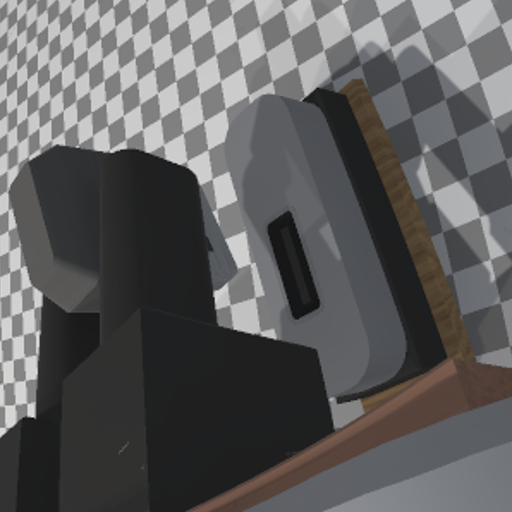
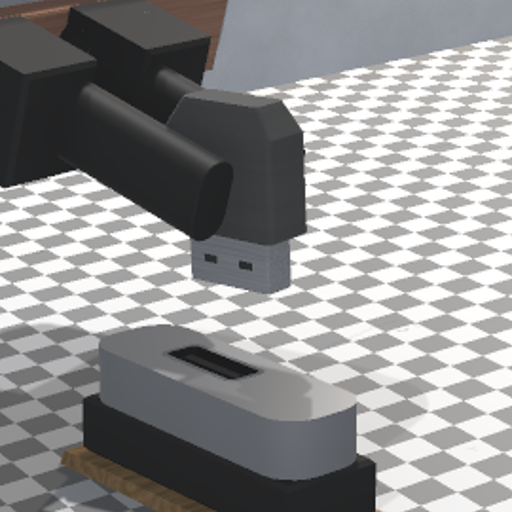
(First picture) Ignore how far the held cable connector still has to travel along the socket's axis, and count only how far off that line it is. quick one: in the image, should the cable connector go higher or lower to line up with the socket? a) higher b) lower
b
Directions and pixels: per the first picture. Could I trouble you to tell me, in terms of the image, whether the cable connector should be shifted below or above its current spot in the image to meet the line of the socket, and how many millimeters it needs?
Below, 5.1 mm
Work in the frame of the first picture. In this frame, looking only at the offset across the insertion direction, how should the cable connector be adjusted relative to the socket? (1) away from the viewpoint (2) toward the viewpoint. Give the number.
2
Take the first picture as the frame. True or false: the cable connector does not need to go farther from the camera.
True
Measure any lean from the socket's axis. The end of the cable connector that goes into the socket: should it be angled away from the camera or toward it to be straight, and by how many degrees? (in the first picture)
Toward the camera, 2°
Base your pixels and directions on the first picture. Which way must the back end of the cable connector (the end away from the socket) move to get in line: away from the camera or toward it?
Away from the camera
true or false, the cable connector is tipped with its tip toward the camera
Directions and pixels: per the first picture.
false
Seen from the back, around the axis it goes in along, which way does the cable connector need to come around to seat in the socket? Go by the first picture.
Clockwise
